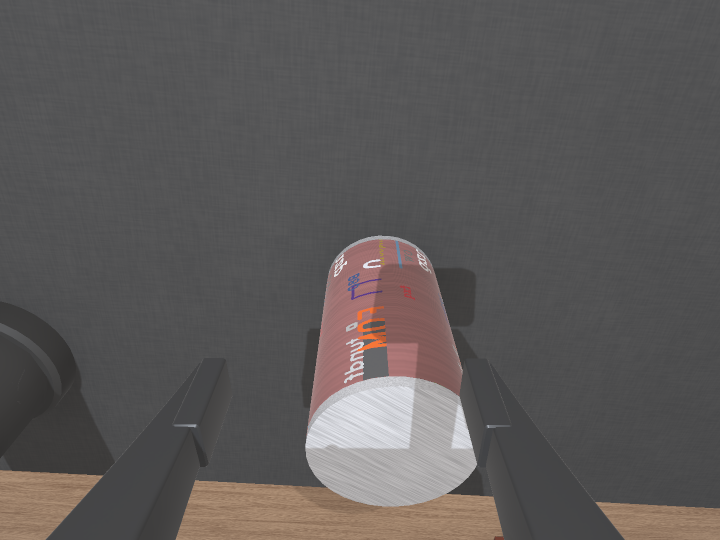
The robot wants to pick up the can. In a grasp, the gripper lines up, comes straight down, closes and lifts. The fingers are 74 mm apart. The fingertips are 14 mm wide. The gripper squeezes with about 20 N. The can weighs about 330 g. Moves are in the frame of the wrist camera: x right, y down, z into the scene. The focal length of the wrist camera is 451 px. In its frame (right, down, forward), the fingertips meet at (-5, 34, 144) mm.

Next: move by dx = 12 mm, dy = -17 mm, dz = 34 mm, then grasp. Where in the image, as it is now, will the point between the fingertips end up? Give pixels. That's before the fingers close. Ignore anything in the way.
(379, 312)

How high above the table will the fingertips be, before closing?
89 mm

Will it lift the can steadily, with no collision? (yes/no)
no
